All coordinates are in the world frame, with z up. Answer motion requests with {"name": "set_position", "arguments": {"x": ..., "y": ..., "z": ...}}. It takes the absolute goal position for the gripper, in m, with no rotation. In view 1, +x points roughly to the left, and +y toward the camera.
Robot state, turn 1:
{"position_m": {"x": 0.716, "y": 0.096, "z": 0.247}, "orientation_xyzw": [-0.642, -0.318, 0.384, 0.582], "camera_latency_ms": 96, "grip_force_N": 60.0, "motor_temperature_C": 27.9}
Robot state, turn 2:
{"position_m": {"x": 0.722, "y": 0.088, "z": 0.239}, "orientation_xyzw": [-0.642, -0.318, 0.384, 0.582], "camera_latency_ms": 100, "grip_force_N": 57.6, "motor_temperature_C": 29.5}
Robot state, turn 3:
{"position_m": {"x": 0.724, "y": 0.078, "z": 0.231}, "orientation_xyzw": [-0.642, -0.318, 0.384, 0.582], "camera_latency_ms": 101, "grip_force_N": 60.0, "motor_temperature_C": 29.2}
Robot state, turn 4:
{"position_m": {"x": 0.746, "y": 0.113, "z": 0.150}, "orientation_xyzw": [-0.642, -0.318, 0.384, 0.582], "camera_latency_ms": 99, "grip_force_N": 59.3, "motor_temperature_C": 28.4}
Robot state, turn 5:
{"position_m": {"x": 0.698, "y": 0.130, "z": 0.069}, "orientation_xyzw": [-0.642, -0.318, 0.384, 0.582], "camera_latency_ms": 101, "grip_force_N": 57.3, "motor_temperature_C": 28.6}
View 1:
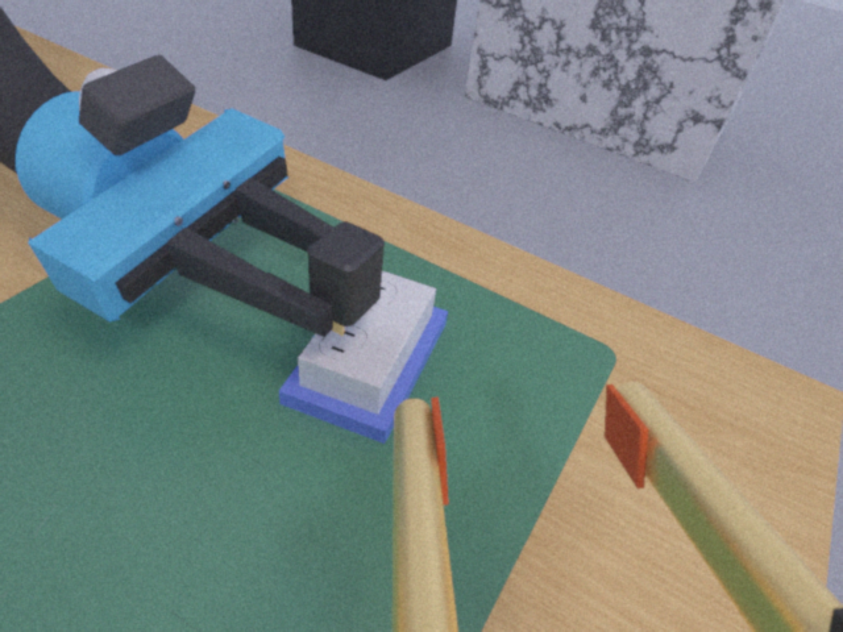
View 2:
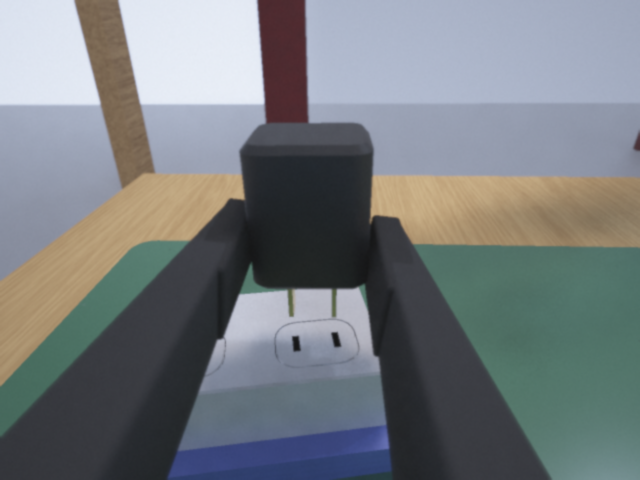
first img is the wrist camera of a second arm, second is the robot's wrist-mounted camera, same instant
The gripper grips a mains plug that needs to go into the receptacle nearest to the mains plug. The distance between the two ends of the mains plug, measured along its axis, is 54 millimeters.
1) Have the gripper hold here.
{"name": "set_position", "arguments": {"x": 0.698, "y": 0.130, "z": 0.069}}

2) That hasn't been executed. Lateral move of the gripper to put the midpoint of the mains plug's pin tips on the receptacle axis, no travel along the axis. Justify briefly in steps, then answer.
Now at {"x": 0.698, "y": 0.130, "z": 0.069}
Move by {"x": 0.001, "y": 0.000, "z": 0.000}
x: 0.698 + 0.001 = 0.699
y: 0.130 + 0.000 = 0.130
z: 0.069 + 0.000 = 0.069
=> {"name": "set_position", "arguments": {"x": 0.699, "y": 0.130, "z": 0.069}}

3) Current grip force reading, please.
57.3 N
